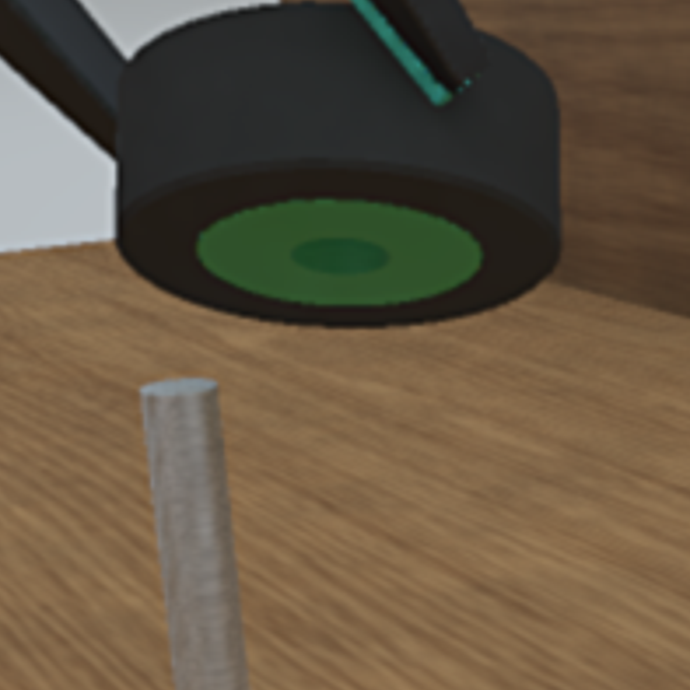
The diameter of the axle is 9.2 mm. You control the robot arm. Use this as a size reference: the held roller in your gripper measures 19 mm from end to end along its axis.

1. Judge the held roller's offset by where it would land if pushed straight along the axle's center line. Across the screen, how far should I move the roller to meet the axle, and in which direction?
20.4 mm to the left
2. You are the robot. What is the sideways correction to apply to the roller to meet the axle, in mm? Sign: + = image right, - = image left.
-20.4 mm
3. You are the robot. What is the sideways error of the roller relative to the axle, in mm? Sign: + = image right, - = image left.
+20.4 mm
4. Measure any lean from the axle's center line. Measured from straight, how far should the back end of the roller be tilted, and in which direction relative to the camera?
30°, toward the camera
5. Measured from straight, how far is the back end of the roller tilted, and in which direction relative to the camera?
30°, away from the camera
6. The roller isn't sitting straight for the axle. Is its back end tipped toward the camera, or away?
Away
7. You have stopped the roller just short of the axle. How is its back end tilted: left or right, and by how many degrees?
Right, 6°
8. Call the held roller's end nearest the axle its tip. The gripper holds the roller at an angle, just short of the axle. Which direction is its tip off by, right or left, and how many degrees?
Left, 6 degrees
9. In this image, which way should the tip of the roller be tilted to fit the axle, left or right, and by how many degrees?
Right, 6 degrees
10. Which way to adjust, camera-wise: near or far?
Far.
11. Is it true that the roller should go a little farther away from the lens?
Yes
